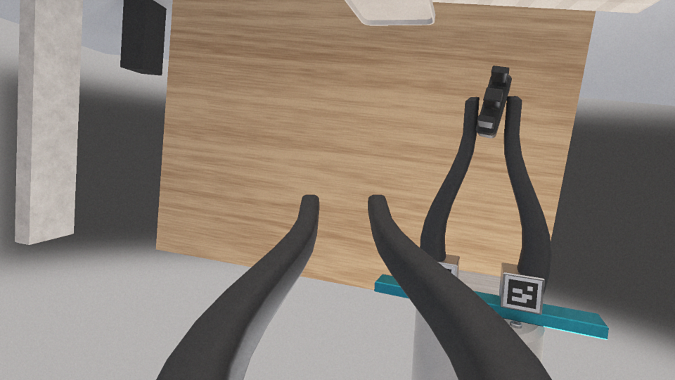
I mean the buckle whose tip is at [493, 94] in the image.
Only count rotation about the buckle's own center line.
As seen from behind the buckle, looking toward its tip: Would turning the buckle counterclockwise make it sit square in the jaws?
No

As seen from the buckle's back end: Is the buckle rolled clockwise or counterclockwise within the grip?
Counterclockwise
